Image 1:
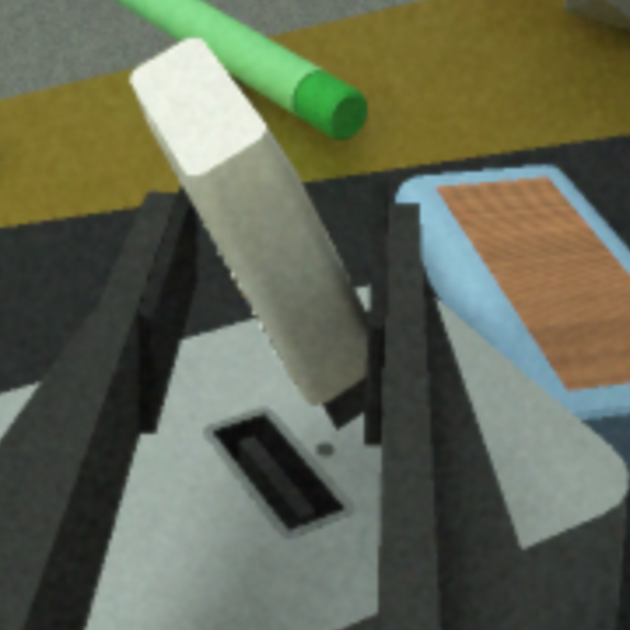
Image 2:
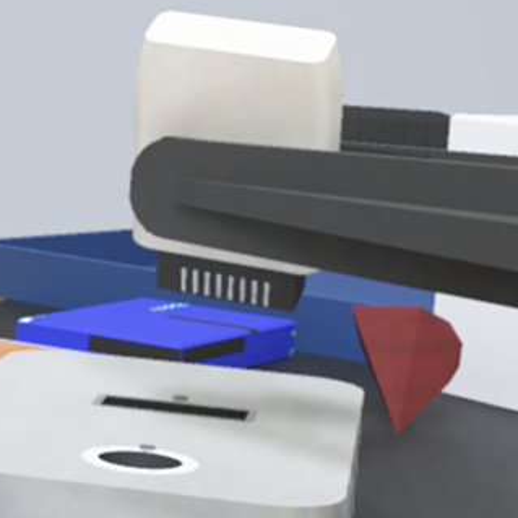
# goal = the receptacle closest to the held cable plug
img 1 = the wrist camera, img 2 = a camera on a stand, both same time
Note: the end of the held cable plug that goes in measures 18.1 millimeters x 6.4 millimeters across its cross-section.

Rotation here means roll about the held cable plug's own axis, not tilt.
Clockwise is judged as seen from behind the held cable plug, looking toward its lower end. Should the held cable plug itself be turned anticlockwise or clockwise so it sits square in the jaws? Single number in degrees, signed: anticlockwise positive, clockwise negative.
-28

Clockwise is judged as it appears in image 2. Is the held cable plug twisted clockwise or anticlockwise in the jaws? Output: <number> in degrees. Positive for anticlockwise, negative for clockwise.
+28

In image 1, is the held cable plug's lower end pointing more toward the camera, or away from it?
Away

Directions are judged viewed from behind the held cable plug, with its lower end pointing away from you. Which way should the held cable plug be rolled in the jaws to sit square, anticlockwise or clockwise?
Clockwise
